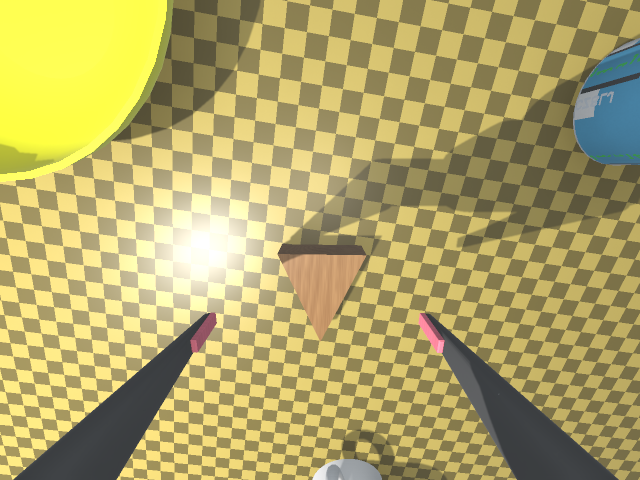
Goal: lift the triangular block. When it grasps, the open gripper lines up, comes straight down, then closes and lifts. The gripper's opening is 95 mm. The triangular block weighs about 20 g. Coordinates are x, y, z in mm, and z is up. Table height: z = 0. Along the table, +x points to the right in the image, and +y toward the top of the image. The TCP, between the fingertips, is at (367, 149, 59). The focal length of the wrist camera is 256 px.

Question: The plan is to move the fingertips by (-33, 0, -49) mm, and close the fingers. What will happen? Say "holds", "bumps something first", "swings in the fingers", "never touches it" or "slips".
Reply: bumps something first
